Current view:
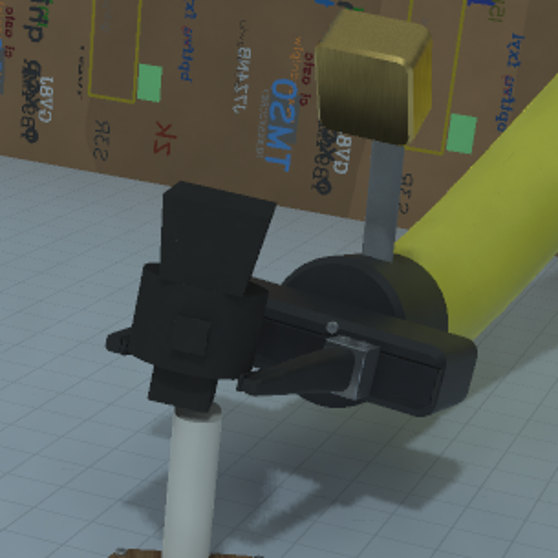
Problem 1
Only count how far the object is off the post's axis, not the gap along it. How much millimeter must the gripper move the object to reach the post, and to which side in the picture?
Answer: 6 mm to the right
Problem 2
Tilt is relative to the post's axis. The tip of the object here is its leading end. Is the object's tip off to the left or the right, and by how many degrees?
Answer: The left, 7°
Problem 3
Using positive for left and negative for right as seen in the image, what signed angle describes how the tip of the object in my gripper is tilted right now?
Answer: 7°
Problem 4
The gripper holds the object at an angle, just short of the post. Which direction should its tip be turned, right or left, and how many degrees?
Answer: Right, 7 degrees
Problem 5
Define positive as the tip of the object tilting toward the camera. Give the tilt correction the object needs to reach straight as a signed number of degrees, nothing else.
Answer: -7
